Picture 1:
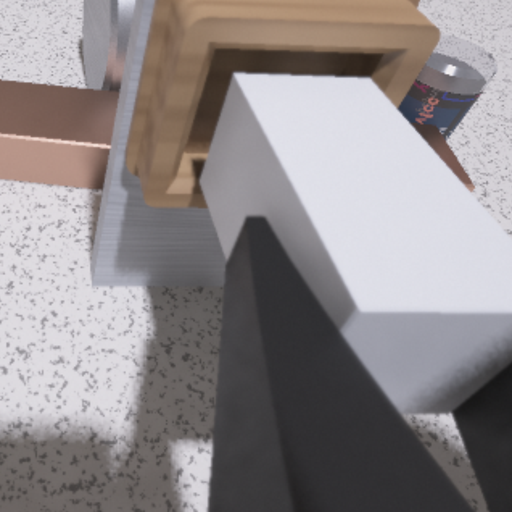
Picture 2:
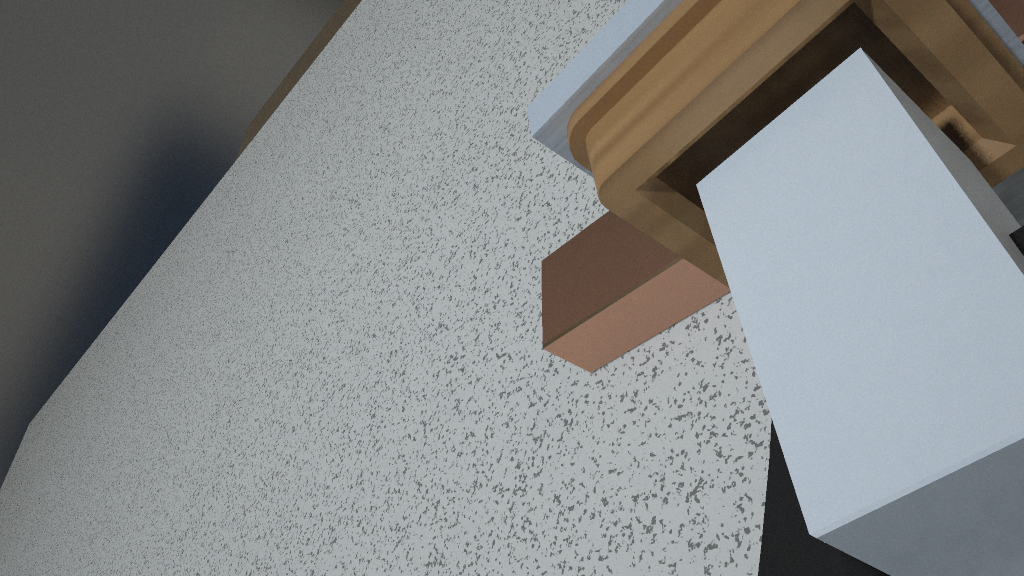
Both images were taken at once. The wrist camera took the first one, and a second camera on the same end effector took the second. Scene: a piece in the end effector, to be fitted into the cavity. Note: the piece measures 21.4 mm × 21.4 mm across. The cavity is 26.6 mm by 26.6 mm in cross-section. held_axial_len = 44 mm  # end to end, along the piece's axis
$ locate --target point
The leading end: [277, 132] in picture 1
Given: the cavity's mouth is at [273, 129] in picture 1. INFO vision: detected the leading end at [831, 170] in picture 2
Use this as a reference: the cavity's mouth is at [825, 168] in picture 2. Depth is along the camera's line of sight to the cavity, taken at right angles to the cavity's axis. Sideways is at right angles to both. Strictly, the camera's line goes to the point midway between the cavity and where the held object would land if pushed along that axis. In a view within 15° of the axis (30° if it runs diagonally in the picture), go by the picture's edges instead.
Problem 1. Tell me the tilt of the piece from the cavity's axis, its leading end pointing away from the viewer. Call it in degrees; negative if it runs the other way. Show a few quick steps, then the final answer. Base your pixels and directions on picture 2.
If it were straight, the piece would be seen about 44° from end-on
It's seen about 42° from end-on
Its rear end leans 44 - 42 = 2° toward the viewer, so its leading end points away from the viewer
So: 2

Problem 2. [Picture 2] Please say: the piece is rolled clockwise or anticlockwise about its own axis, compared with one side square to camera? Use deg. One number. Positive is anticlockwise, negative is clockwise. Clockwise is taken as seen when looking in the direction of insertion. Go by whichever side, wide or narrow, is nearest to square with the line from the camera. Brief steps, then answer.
Across its leading end, its midline runs from [755, 228] to [917, 105]
Square to the camera, that would run from [743, 215] to [927, 121]
So it's rolled about 15° anticlockwise
So: 15

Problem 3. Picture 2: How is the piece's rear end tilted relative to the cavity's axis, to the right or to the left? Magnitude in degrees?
Left, 1°

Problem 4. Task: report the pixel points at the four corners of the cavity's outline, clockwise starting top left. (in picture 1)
[218, 55], [390, 60], [317, 187], [178, 185]

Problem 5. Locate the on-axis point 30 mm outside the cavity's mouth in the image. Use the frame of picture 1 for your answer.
[347, 273]

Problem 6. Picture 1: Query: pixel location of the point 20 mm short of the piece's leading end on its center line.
[324, 216]

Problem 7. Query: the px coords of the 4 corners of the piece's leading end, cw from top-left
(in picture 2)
[695, 182], [859, 45], [968, 158], [808, 269]

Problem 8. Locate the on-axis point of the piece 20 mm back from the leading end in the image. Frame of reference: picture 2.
[898, 295]

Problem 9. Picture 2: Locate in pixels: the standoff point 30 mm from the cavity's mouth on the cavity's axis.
[946, 376]

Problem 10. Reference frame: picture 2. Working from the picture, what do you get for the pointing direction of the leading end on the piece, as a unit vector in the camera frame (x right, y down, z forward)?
[-0.03, -0.69, 0.72]

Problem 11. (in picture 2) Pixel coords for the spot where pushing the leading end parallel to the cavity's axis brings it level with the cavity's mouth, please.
[828, 166]

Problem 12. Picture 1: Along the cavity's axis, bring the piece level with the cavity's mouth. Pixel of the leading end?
[275, 129]
